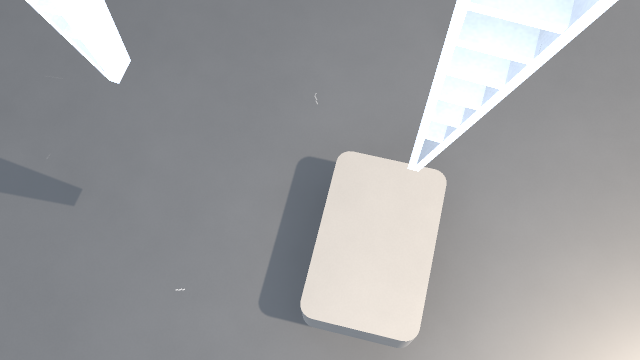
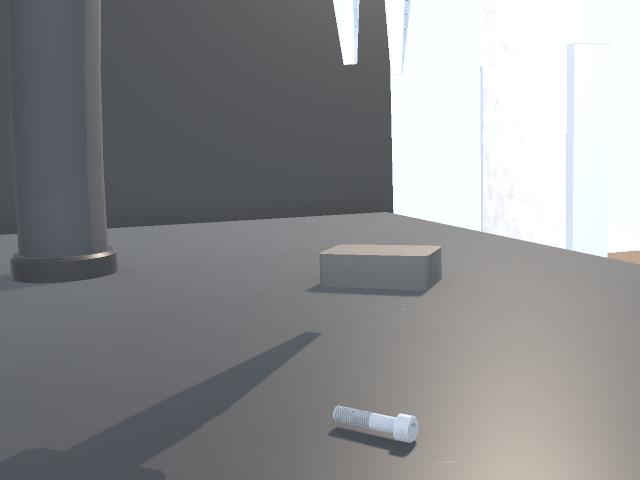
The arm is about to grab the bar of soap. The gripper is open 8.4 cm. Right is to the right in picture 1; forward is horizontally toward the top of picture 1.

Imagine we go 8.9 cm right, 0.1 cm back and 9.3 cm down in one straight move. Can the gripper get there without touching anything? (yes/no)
yes
